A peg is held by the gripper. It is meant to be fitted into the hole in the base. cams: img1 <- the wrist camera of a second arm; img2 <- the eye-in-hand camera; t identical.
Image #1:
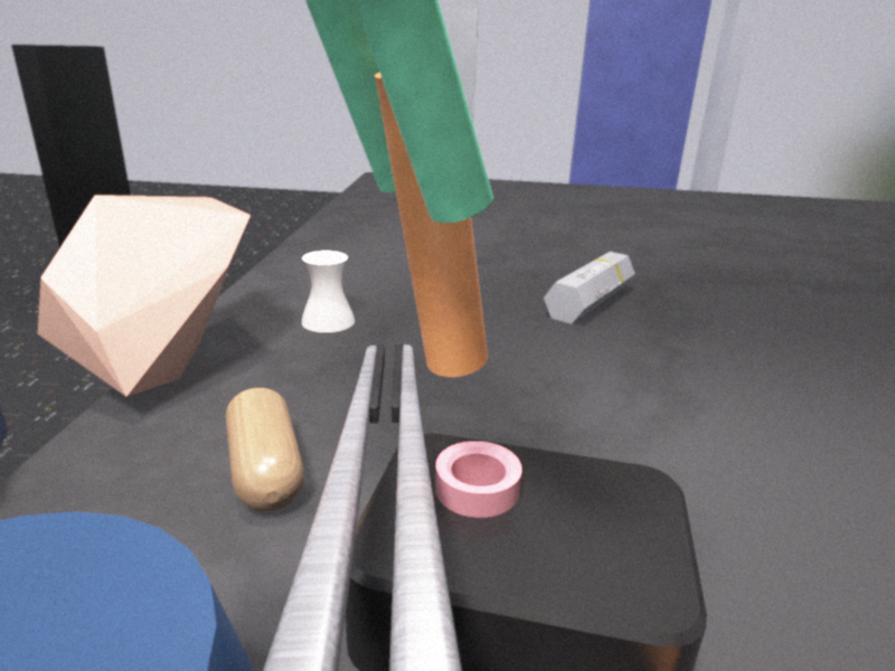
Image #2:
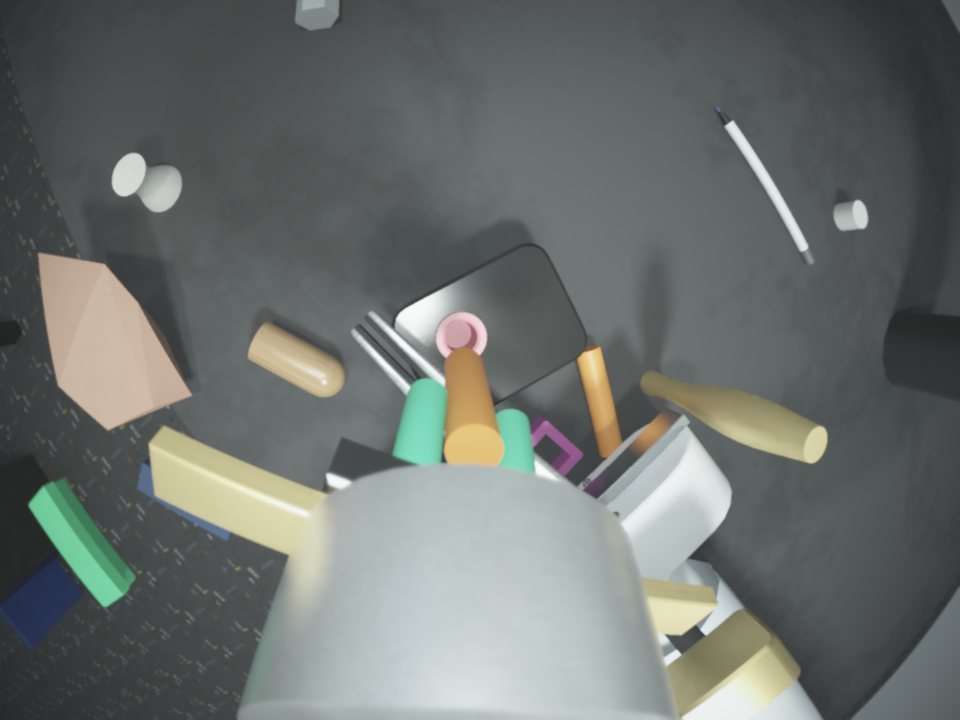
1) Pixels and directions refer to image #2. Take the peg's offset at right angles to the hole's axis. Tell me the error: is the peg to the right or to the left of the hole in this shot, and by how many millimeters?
To the left, 2.4 millimeters
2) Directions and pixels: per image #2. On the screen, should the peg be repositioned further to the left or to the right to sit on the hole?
It should be repositioned further to the right.
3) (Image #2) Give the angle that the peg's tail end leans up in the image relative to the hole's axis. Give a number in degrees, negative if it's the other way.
-11
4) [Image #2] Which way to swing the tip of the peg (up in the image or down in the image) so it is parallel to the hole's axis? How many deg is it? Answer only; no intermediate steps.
down, 11°
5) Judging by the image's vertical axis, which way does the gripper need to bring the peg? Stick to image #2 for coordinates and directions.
Up
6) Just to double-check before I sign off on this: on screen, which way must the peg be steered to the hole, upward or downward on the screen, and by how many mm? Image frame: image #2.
Upward, 7.4 mm
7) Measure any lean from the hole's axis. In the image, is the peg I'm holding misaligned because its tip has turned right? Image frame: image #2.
Yes
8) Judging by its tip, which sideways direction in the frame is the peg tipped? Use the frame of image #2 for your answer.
Right
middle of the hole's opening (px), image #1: [478, 465]
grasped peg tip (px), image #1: [457, 359]
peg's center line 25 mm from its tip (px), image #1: [441, 254]
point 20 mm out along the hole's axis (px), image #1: [483, 395]
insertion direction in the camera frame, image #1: [-0.04, 0.91, 0.42]
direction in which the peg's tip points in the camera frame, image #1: [0.12, 0.85, 0.51]
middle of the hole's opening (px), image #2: [461, 337]
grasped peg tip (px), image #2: [463, 366]
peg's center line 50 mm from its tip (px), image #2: [471, 432]
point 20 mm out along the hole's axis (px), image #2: [466, 342]
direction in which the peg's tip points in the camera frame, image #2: [-0.07, -0.31, 0.95]
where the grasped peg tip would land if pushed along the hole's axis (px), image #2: [456, 355]
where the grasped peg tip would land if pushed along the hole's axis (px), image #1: [452, 475]
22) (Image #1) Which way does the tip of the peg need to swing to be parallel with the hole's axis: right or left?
left
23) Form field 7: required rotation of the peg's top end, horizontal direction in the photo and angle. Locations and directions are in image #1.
Right, 9°
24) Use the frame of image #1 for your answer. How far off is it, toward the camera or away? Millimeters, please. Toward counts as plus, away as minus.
+4.4 mm
